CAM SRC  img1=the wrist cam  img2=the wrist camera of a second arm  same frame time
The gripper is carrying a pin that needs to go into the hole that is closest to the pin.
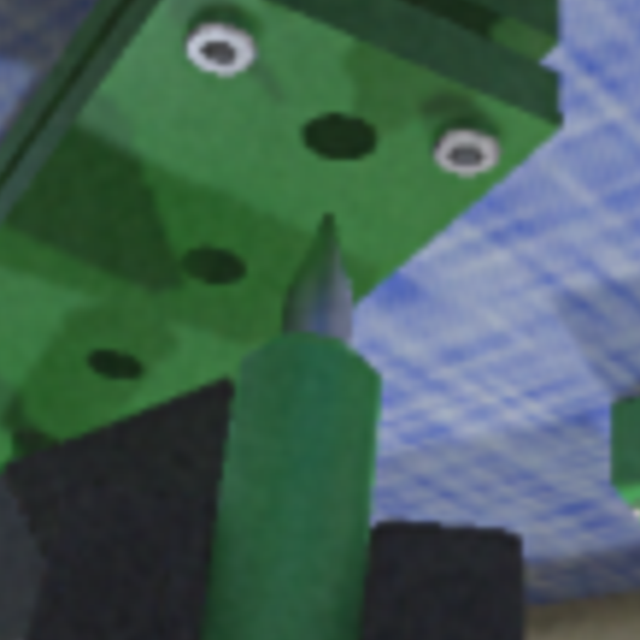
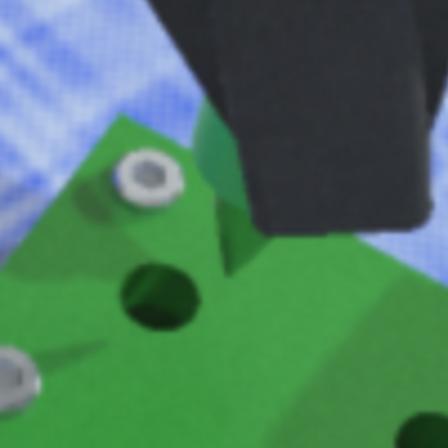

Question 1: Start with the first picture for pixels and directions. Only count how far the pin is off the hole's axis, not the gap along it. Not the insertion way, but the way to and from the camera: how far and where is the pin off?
5 mm too far from the camera
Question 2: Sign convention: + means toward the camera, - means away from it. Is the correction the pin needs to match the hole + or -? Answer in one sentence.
The correction is +.
